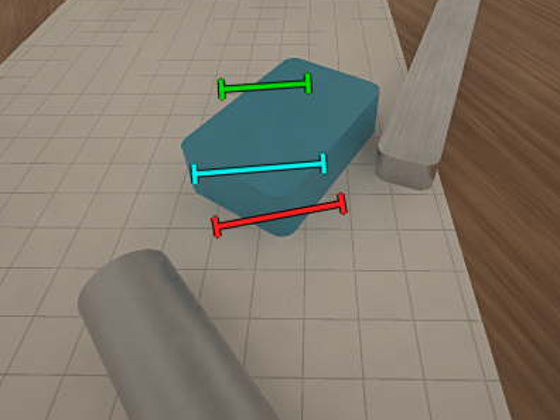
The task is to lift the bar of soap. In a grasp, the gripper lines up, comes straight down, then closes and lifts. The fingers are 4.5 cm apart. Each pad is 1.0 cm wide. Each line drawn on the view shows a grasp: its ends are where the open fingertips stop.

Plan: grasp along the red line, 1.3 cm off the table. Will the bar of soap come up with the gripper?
No
